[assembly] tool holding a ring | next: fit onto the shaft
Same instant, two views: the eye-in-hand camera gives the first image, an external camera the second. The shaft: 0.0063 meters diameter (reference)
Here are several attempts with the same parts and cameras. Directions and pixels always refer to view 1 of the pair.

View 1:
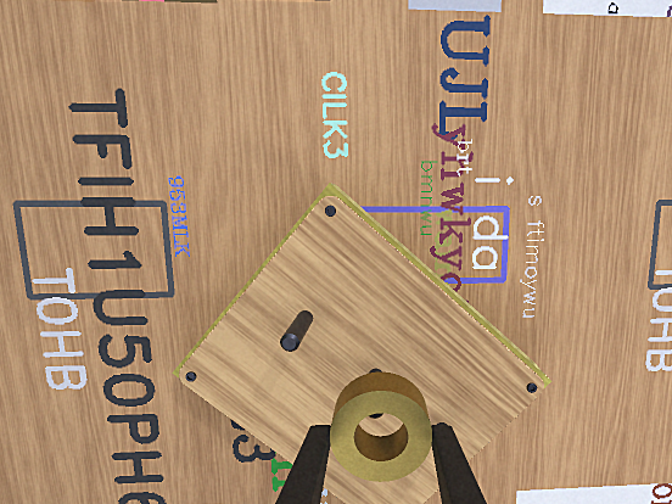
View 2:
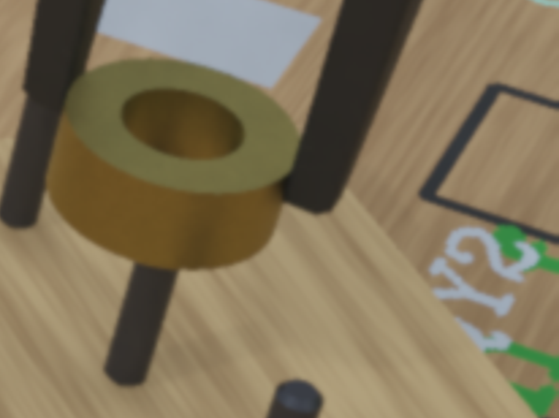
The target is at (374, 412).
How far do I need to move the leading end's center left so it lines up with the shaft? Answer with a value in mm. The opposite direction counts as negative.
2
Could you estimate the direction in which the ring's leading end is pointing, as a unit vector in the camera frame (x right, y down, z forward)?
[-0.01, -0.22, 0.98]
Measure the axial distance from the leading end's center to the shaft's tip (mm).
1

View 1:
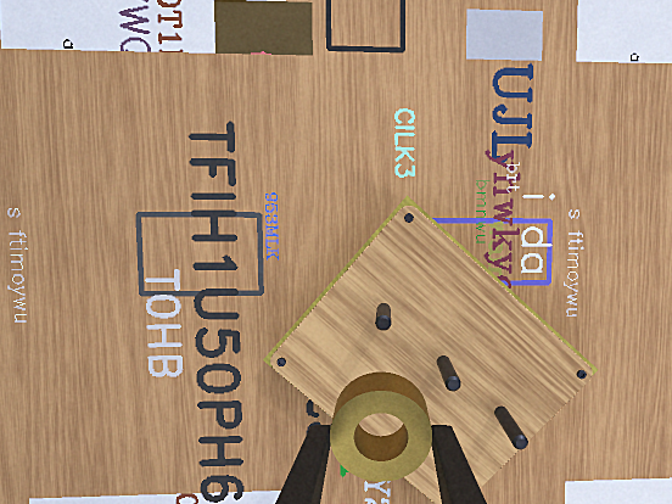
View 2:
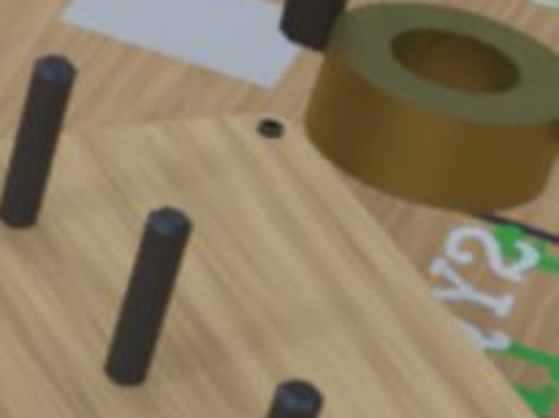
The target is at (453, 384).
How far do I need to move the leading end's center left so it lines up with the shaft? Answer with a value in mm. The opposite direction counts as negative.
-28
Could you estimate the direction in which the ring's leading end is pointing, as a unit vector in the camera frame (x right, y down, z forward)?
[0.00, -0.22, 0.98]
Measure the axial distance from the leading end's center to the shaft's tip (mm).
23

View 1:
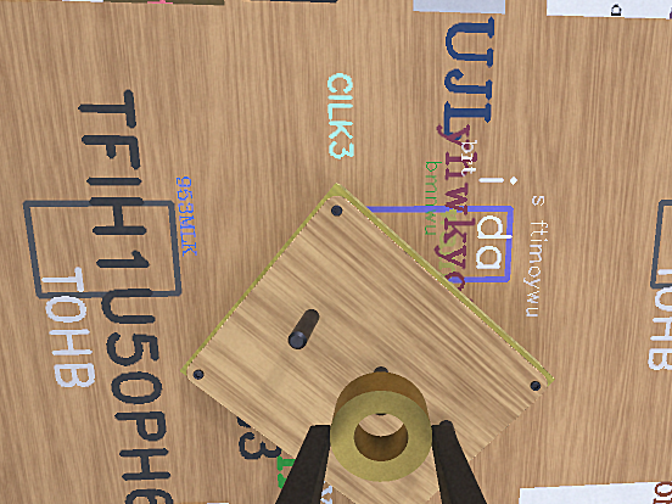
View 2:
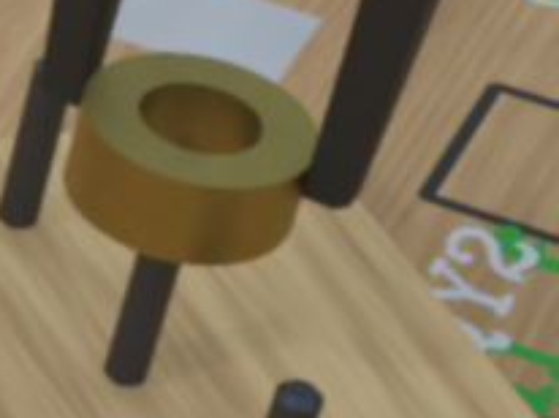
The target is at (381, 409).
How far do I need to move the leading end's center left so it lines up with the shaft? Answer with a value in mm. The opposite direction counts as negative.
0
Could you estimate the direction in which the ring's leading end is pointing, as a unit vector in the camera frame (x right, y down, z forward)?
[0.00, -0.22, 0.98]
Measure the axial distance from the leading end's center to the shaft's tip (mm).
3

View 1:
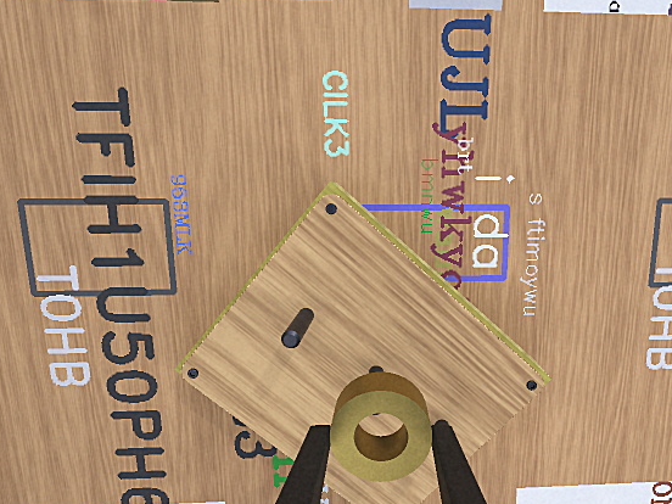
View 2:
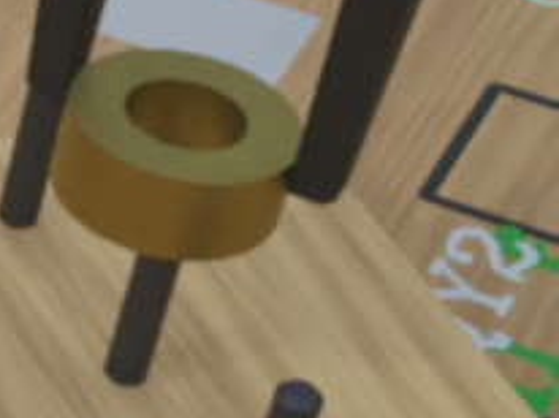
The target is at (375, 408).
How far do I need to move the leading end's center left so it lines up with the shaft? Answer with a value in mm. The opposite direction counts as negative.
2
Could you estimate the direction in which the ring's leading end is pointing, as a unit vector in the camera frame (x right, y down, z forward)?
[0.00, -0.22, 0.98]
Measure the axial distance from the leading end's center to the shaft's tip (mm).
3

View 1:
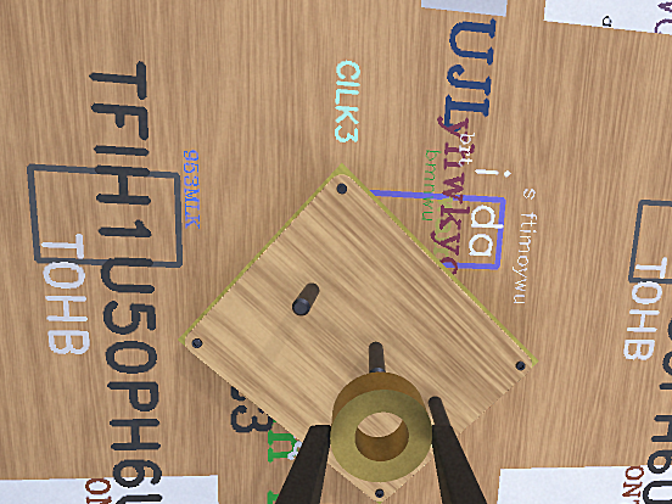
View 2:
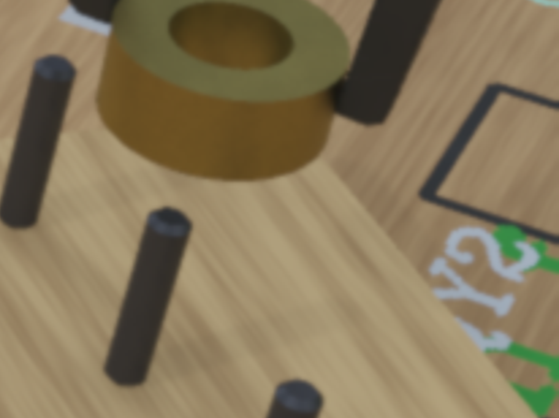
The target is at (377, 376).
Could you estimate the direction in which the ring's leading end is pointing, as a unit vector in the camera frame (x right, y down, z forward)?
[-0.08, -0.20, 0.98]
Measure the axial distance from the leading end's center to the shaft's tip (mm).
12
